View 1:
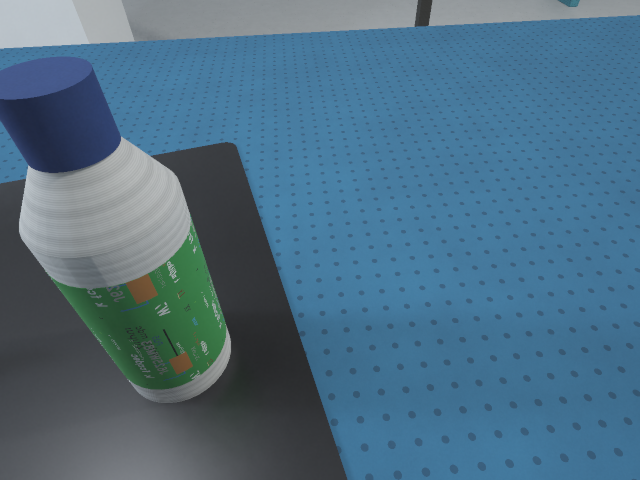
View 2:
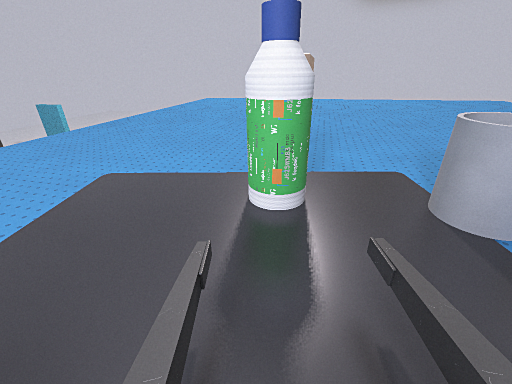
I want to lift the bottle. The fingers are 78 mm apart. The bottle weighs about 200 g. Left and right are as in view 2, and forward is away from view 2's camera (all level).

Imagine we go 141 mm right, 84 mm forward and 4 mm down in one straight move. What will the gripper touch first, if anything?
The mug
